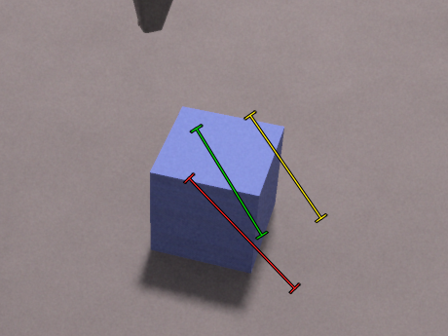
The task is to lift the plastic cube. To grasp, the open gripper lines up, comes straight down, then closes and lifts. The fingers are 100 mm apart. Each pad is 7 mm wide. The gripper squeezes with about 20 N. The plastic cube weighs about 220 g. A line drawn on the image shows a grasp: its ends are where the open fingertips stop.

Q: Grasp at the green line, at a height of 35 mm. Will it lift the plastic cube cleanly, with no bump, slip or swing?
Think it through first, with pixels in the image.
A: Open fingertips: (196, 128) and (261, 235)
Way in: clear.
The fingers overlap it by 27 mm from their tips.
Width at the pads: 80 mm
Once gripped, the pads press on it about 15° from head-on.
Weight: about 220 g
Center of mass: (216, 189), 9 mm horizontally from the middle of where it's gripped
The pads can hold that.
Answer: Yes.
